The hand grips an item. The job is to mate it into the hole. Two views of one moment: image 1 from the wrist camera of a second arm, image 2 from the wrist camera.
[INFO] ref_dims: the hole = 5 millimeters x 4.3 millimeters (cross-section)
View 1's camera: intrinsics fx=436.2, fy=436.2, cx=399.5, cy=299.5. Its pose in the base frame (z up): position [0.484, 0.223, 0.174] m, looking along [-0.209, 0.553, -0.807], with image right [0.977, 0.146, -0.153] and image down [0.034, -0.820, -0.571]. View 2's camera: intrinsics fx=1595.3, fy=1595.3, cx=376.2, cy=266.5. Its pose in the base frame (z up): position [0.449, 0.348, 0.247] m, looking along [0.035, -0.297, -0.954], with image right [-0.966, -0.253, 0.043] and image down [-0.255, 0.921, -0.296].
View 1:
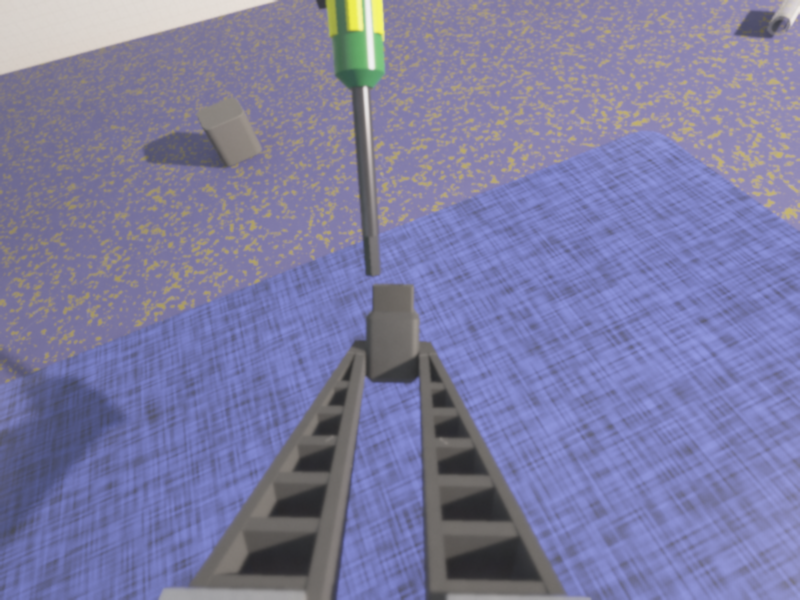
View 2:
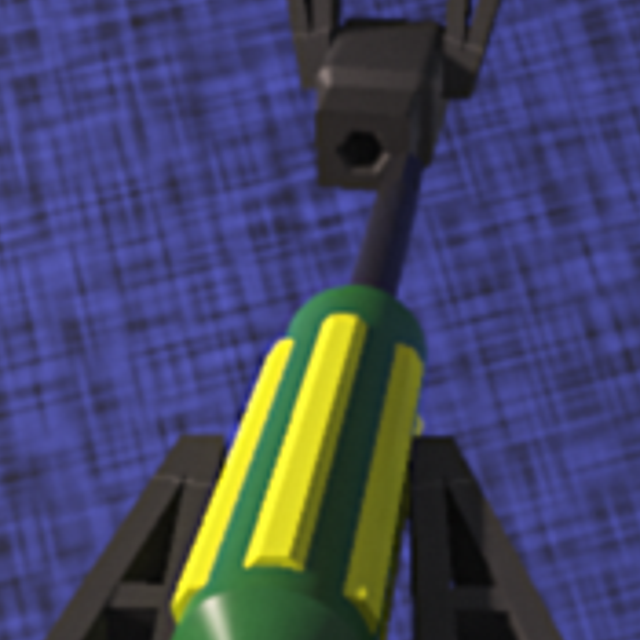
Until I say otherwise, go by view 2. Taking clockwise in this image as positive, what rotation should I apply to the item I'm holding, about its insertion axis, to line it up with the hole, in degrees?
+24°
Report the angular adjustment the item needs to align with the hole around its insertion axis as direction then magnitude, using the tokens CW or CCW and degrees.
CW 24
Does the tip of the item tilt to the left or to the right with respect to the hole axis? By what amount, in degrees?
Left, 1 degree
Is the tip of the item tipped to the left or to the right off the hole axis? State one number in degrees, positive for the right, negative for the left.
-1
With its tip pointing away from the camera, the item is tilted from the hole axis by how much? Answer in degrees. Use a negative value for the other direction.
10
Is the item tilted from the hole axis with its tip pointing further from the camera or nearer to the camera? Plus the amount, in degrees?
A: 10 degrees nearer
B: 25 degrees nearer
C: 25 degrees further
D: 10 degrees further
D
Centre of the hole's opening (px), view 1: [393, 284]
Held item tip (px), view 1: [373, 275]
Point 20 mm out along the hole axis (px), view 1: [394, 203]
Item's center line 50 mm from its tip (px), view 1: [358, 55]
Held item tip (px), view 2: [405, 169]
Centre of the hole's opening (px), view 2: [362, 152]
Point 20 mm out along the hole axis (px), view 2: [326, 245]
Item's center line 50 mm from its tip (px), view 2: [350, 372]
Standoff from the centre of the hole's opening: 2.3 mm
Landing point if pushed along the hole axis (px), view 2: [408, 159]
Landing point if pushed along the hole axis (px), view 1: [373, 284]
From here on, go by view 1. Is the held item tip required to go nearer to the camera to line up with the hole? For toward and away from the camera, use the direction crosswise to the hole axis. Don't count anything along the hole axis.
Yes
